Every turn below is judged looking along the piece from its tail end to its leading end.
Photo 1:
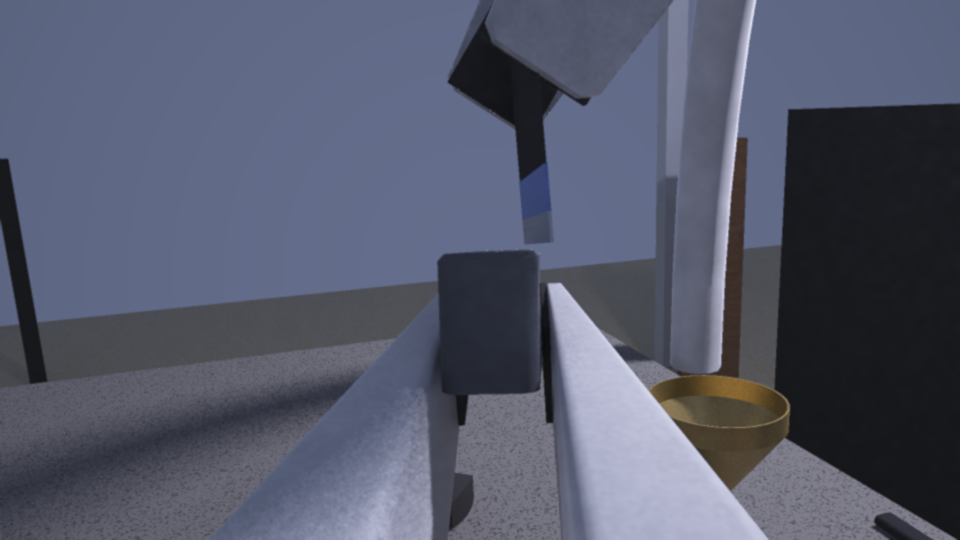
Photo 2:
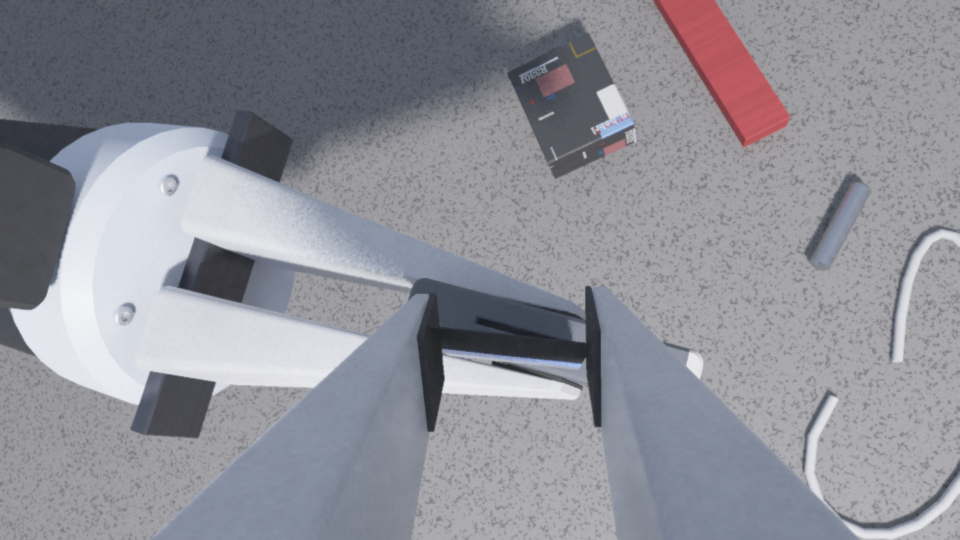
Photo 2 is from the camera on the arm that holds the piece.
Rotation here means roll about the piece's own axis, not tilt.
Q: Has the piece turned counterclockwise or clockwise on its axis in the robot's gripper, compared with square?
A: Clockwise
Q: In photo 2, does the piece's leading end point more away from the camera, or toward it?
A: Away
